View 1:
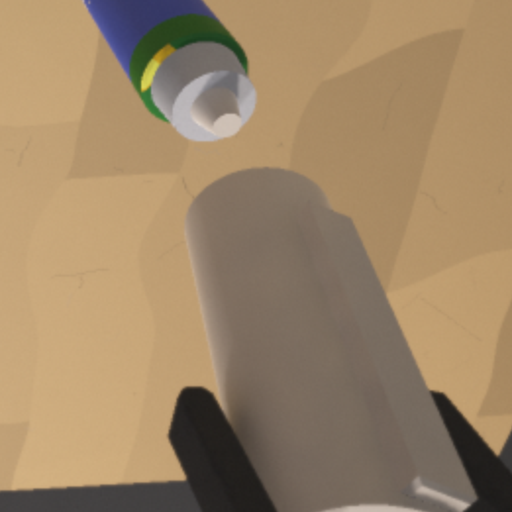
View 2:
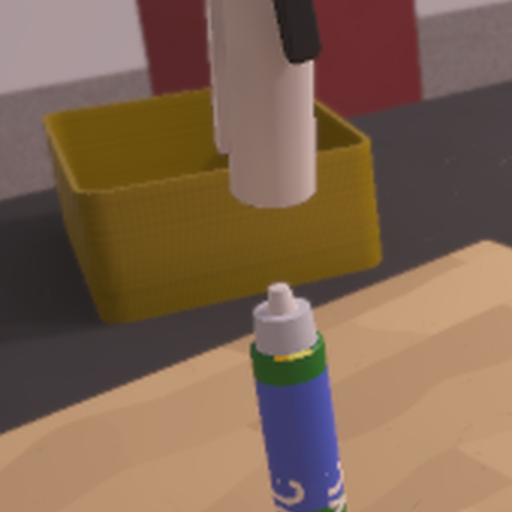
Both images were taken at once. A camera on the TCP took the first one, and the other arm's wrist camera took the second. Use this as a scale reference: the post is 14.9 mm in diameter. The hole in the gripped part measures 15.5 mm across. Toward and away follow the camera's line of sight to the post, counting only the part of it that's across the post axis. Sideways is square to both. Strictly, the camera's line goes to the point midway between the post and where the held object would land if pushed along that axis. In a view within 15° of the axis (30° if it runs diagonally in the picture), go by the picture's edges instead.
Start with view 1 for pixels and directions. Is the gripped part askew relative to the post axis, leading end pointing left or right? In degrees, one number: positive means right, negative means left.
9
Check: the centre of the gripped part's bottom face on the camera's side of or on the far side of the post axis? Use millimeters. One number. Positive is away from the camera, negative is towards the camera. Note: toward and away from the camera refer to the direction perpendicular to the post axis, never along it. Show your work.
View 1: leading end at [256, 222], post at [227, 125]
View 2: leading end at [273, 188], post at [278, 287]
Let g be the gap along the axis, d the offset away from view 1's camera, and s the offset to the right in view 1
s ≈ -4.2 mm
In view 1 it looks 13.2 mm out along the axis: 0.63 g + 0.78 d + 0.01 s = 13.2
In view 2 it looks 22.2 mm out along the axis: 0.92 g + 0.36 d + 0.16 s = 22.2
Solving: g = 26.6 mm, d = -4.5 mm
Answer: -4.5
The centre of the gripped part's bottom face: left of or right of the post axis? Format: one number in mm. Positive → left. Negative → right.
4.2
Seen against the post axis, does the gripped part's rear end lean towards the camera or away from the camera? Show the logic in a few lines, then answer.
Leading end at [256, 222]
30 mm back along its center line: [306, 380]
If it were straight, that would be at [362, 385]
The difference has a component of 23.9 px towards the camera
At about 6.0 px/mm, that's 23.9 / 6.0 = 4.0 mm
Its rear end leans asin(4.0 / 30) = 8° that way, so its leading end points away from the camera
Answer: towards
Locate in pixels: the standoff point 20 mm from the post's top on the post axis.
[279, 199]
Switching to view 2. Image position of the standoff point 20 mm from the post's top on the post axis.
[267, 208]
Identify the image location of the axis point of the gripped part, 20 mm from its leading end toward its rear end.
[270, 107]
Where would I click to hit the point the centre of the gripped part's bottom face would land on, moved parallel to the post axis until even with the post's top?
[288, 295]
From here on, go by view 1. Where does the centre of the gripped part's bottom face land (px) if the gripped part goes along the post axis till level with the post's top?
[189, 121]
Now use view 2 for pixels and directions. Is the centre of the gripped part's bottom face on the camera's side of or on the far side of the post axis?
camera's side
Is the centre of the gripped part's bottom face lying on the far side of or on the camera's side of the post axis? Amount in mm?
5.9 mm to the camera's side
